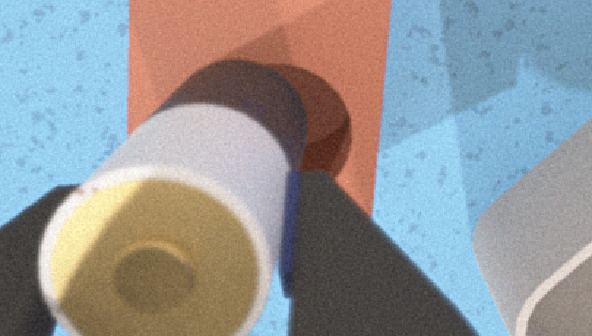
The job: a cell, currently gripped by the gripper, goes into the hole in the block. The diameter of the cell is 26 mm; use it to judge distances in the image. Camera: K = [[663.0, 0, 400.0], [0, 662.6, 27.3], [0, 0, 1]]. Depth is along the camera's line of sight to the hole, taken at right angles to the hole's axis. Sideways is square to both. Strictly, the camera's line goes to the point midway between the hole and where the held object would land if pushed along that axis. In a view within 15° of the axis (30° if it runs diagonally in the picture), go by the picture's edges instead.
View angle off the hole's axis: 21 deg
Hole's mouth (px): [278, 135]
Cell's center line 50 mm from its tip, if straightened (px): [155, 274]
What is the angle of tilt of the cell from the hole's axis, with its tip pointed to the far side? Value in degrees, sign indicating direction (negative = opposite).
0
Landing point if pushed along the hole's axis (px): [238, 125]
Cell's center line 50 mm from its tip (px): [155, 274]
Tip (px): [238, 126]
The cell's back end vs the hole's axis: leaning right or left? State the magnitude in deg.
0 deg
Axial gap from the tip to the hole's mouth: 0.1 mm
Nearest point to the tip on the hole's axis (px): [278, 135]
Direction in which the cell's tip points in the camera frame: [-0.05, -0.19, 0.98]
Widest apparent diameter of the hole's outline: 149 px
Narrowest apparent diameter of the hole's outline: 139 px
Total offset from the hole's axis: 7.6 mm
